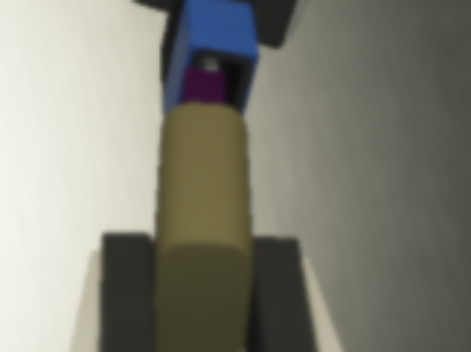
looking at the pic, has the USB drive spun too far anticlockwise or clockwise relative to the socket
anticlockwise

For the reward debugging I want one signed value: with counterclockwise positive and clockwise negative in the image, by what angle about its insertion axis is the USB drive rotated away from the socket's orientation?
8°

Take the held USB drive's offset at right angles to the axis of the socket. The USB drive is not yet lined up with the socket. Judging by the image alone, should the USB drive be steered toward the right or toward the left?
Toward the right

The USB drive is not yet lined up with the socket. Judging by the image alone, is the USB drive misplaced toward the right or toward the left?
Toward the left

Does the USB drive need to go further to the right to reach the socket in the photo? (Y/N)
Y

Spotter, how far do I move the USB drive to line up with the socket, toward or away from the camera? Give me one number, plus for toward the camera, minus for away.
-1 mm

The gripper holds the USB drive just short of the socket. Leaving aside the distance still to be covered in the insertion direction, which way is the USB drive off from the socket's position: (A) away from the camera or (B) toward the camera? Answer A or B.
B

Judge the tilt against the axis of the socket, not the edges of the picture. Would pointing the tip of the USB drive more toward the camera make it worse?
Yes

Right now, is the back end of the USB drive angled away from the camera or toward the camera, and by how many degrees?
Away from the camera, 2 degrees

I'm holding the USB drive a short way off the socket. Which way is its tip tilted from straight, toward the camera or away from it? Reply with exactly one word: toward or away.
toward

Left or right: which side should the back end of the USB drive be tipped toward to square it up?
Right

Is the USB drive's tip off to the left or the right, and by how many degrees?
The right, 3°

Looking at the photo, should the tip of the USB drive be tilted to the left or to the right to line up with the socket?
To the left.
